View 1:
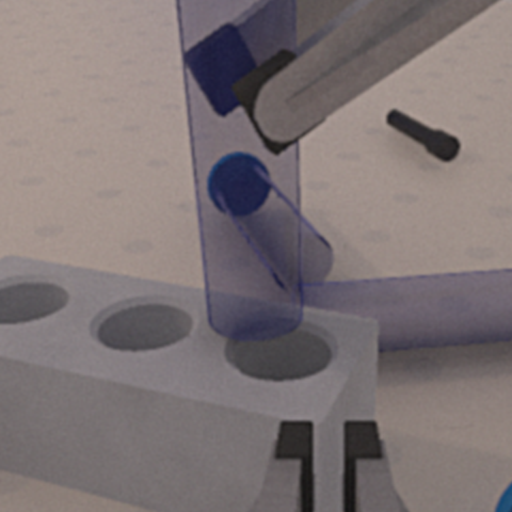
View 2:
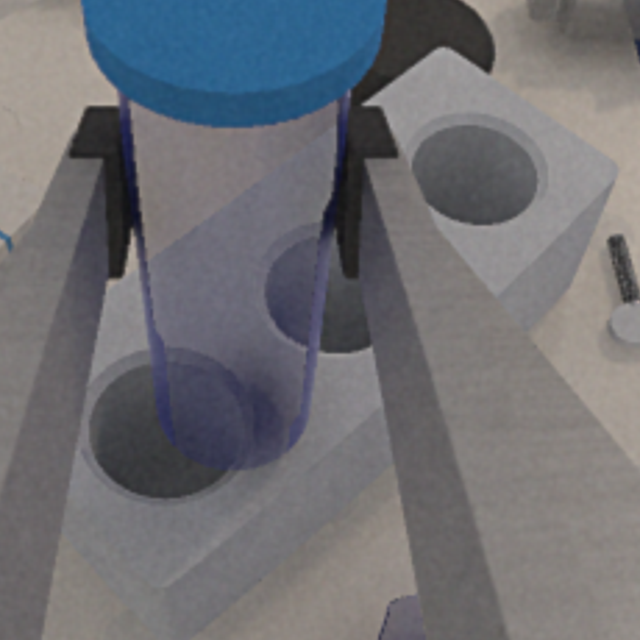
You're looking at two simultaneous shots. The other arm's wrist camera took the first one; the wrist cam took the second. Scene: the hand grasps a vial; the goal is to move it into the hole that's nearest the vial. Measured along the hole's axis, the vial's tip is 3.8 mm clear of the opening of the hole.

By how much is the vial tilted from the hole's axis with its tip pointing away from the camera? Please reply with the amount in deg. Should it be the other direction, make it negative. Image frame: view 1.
0
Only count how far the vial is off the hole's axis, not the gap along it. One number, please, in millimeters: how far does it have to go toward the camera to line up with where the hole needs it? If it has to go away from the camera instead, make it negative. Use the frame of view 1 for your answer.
+10.2 mm
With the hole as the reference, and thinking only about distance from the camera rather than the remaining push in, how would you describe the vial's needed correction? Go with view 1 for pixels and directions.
Closer to the camera
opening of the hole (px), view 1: (281, 348)
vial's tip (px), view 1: (255, 318)
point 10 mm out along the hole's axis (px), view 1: (280, 317)
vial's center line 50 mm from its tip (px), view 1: (245, 146)
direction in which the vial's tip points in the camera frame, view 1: [0.00, 0.83, 0.56]
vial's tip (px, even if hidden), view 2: (233, 403)
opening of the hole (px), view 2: (165, 423)
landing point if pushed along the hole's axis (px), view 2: (233, 412)
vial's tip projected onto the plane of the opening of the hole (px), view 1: (256, 330)
